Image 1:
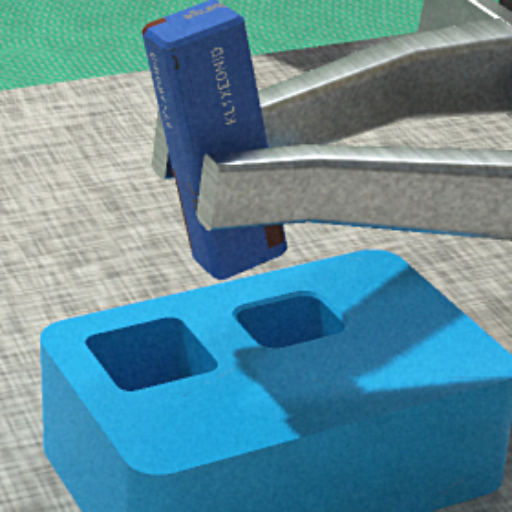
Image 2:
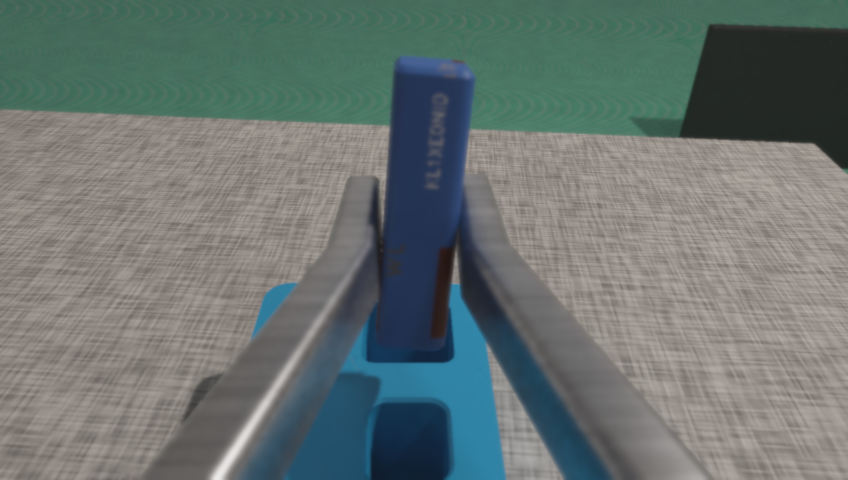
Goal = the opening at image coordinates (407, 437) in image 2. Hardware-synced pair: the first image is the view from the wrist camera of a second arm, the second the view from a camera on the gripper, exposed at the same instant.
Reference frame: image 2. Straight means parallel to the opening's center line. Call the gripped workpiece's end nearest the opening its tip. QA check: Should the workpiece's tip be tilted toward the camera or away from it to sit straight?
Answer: The tip should be tilted 11° away from the camera.
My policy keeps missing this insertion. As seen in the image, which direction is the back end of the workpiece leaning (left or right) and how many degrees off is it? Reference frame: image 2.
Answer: Right, 4 degrees
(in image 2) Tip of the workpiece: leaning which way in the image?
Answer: Left
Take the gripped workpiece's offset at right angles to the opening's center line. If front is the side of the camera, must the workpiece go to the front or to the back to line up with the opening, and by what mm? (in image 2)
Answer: To the front, 12.2 mm.
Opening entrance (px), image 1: [290, 318]
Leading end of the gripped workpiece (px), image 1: [240, 256]
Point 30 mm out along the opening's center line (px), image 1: [297, 191]
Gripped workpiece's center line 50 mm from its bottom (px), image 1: [193, 29]
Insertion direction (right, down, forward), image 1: [-0.02, 0.86, 0.50]
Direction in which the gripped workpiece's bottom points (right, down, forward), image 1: [0.19, 0.84, 0.51]
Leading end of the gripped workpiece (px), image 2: [409, 329]
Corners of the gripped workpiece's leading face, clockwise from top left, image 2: [382, 309], [435, 313], [439, 351], [379, 347]
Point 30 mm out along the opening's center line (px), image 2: [409, 323]
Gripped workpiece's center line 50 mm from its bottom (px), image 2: [432, 74]
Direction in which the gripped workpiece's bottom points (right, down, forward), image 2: [-0.09, 0.92, 0.38]
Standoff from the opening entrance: 17.9 mm
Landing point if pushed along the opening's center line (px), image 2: [408, 391]
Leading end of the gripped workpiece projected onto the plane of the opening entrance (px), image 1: [237, 330]
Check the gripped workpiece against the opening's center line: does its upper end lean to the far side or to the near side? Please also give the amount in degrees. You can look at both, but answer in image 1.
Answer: Near side, 2 degrees
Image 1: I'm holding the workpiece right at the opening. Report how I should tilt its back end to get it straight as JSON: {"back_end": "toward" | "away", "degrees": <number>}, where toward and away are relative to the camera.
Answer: {"back_end": "away", "degrees": 2}
